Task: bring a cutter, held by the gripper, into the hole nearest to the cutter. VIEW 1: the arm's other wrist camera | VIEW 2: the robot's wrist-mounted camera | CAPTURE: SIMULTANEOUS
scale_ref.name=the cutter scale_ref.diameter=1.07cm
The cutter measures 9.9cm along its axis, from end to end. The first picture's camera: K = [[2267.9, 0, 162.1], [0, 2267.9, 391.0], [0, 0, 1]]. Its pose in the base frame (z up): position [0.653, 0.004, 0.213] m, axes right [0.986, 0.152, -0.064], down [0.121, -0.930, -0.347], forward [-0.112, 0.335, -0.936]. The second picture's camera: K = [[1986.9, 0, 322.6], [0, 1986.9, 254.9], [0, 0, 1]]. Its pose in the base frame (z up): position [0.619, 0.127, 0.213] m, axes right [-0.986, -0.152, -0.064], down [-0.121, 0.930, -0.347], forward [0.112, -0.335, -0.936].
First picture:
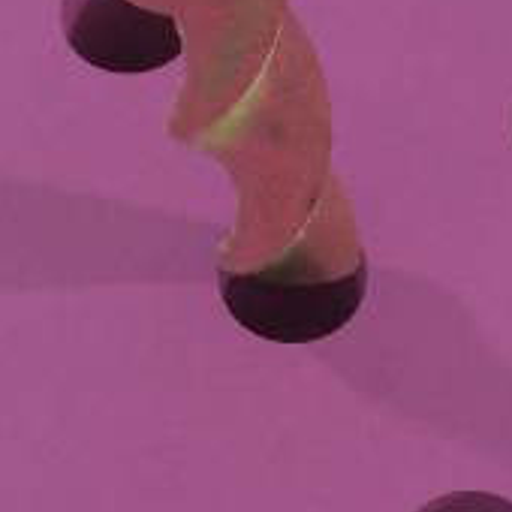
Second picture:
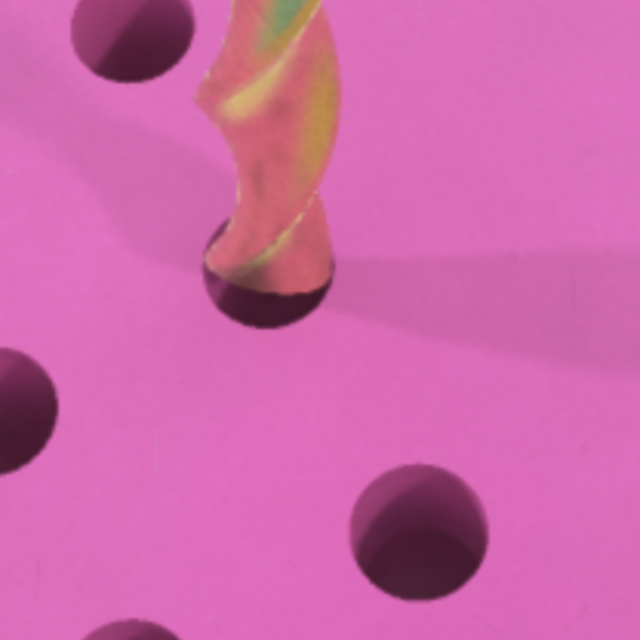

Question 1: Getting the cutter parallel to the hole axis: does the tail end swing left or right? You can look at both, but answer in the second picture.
Left
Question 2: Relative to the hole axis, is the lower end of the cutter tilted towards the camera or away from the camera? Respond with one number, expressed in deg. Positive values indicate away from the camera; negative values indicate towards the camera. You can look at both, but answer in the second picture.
-4
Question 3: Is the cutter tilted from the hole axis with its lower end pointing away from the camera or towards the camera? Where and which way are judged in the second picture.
Towards
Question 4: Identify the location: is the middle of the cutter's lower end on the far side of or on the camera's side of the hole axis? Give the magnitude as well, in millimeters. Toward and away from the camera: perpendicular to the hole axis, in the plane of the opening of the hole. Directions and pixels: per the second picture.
0.8 mm to the camera's side
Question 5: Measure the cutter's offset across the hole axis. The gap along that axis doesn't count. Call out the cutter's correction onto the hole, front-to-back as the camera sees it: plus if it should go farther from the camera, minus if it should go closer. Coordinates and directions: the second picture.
+0.8 mm
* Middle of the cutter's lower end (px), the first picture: (290, 254)
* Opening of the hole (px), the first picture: (292, 273)
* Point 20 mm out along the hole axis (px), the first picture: (289, 157)
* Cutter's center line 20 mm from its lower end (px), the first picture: (261, 161)
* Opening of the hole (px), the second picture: (268, 266)
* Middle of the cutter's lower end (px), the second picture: (268, 266)
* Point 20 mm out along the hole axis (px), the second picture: (244, 176)
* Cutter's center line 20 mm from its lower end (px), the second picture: (267, 153)
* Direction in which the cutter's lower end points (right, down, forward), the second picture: [-0.02, 0.43, 0.90]
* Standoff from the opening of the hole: 2.0 mm
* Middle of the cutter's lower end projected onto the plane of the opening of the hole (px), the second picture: (270, 274)
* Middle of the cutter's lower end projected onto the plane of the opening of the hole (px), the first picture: (290, 264)
